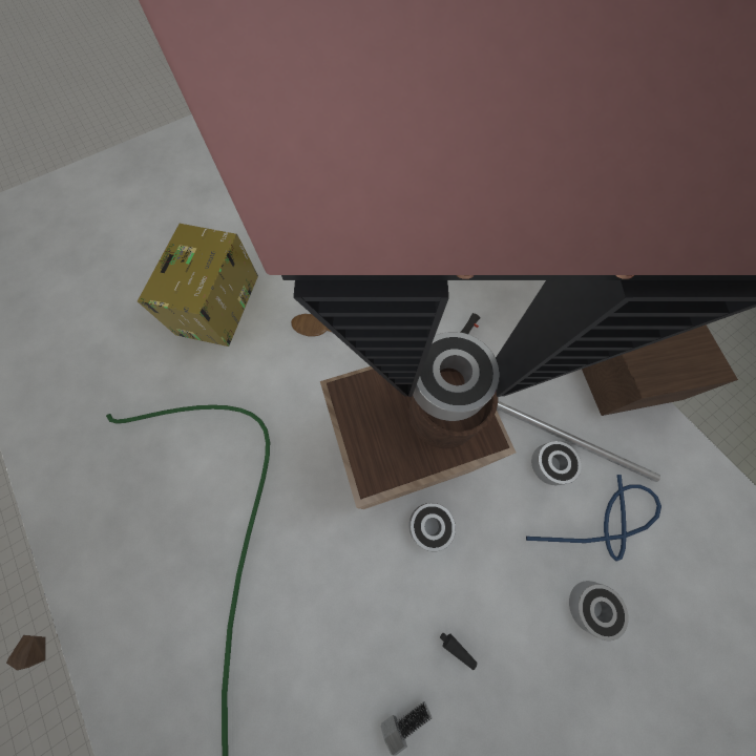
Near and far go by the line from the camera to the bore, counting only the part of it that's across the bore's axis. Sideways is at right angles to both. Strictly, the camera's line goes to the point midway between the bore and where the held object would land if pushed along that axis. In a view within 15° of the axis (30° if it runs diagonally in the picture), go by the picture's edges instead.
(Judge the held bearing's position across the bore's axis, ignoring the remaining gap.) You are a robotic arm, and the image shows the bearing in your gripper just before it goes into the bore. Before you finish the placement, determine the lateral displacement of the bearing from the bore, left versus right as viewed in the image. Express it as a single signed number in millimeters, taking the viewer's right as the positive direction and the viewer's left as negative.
-6.3 mm
